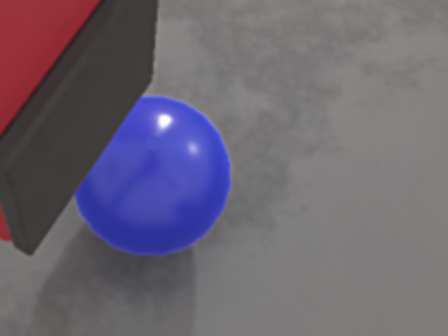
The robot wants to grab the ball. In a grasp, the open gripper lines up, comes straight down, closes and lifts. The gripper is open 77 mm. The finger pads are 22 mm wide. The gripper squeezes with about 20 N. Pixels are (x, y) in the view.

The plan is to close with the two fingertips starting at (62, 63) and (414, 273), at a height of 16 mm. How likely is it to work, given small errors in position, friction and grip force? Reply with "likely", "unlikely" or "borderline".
likely
